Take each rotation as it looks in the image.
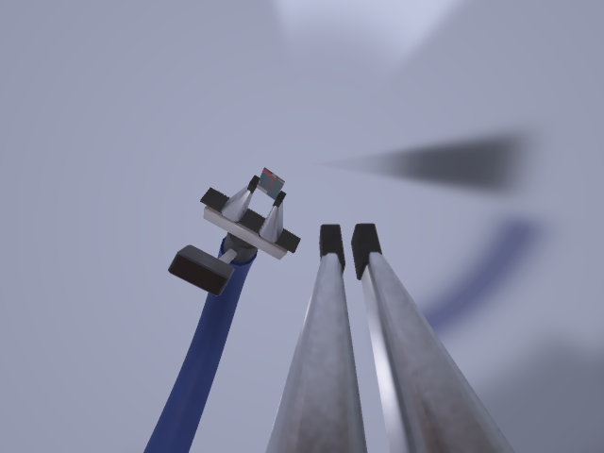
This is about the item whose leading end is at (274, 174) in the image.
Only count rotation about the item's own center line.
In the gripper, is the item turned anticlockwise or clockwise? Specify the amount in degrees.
6 degrees clockwise
